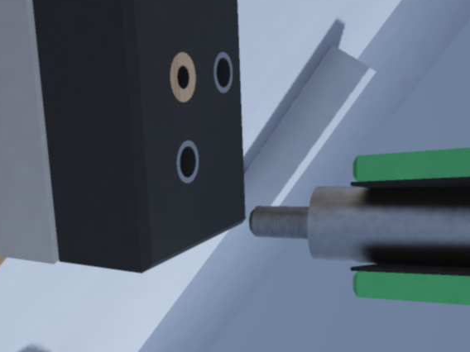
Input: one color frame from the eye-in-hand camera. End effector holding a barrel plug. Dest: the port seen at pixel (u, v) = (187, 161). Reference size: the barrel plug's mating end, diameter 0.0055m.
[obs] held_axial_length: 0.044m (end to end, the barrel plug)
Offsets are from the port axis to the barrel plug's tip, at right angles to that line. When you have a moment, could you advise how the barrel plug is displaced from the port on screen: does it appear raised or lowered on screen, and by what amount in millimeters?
Lowered, 10.4 mm
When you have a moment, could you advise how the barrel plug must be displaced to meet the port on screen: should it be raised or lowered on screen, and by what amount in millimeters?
Raised, 10.4 mm
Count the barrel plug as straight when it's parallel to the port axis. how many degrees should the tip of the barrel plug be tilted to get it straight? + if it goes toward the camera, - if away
-6°
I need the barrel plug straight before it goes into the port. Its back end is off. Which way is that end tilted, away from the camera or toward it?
Away from the camera.
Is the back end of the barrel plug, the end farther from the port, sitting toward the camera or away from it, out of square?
Away from it
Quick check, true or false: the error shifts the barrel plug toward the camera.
True
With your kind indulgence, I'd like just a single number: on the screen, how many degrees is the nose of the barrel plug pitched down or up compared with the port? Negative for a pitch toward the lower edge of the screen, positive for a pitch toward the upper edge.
-2°
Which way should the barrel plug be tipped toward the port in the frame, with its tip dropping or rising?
rising
